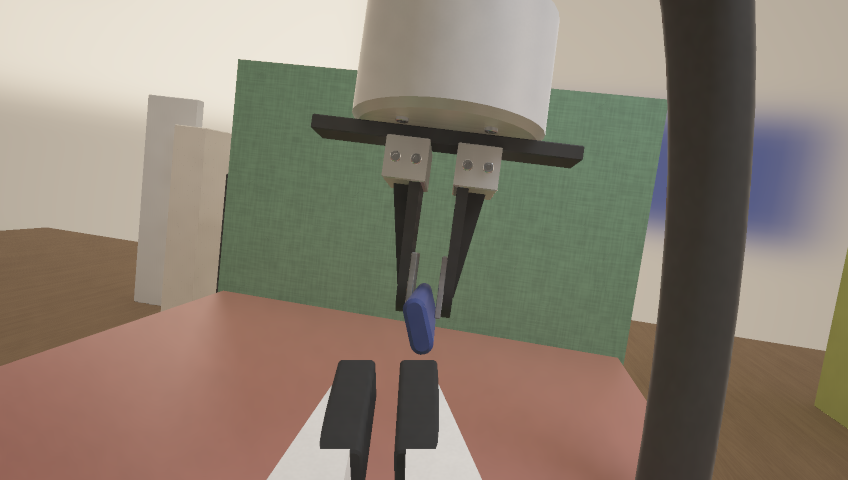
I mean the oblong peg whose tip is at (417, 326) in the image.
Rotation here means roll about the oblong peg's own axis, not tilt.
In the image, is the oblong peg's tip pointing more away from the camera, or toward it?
Toward

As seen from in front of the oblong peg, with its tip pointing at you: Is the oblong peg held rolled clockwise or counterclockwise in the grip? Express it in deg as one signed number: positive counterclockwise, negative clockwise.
20

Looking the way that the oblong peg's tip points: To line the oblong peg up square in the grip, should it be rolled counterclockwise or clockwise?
Counterclockwise

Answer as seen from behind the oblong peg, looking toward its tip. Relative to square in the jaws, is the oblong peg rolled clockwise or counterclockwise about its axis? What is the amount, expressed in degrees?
20° clockwise

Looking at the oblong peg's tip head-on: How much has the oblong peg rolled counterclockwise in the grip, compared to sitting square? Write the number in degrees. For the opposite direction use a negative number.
20
